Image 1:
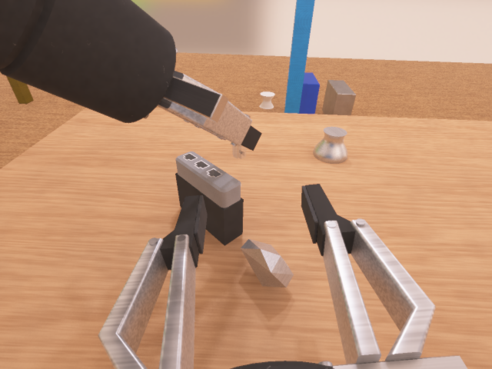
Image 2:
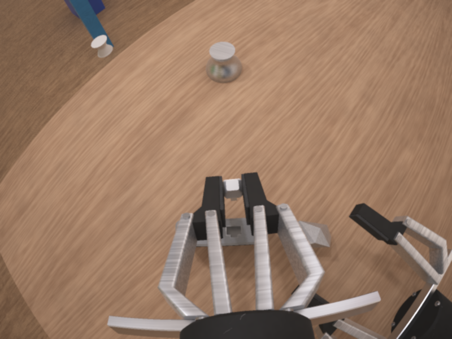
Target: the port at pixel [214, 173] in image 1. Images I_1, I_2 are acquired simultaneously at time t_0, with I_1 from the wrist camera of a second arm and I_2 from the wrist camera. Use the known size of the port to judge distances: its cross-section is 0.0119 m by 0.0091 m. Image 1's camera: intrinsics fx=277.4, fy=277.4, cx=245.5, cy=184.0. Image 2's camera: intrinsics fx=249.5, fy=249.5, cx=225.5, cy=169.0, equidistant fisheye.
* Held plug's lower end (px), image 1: (239, 155)
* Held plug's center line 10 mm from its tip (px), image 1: (239, 146)
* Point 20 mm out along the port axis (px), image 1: (213, 153)
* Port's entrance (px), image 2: (233, 230)
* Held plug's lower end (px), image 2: (233, 194)
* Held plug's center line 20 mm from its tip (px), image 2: (232, 188)
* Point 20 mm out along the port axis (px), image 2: (233, 229)
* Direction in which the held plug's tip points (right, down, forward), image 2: [0.05, 0.29, 0.95]
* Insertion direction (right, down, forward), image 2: [0.05, 0.29, 0.96]
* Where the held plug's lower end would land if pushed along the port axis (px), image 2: (233, 195)
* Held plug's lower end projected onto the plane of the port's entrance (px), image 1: (239, 162)

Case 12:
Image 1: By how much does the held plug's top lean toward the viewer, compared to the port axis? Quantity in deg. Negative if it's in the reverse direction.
-0.1

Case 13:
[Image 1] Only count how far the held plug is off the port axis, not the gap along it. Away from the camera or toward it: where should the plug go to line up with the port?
Toward it

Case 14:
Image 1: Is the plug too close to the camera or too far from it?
Too far

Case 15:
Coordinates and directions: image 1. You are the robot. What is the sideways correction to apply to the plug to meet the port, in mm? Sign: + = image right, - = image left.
-23 mm

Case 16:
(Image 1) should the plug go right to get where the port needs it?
no
